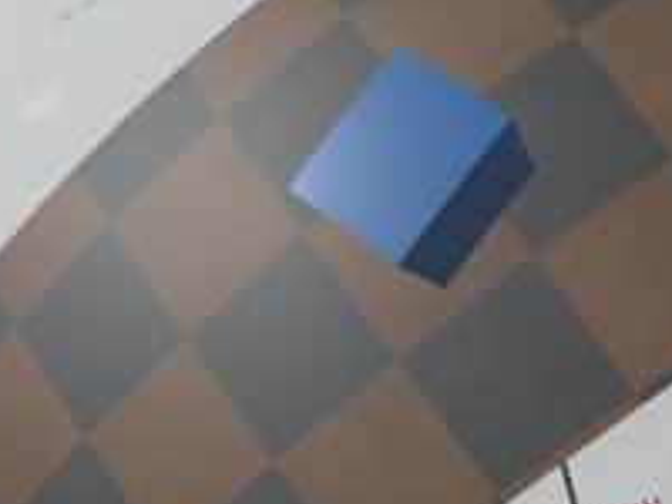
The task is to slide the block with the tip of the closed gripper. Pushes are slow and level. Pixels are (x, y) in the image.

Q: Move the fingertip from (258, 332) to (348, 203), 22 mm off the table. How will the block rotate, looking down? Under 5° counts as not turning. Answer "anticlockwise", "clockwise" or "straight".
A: clockwise

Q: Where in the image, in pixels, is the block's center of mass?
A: (422, 176)
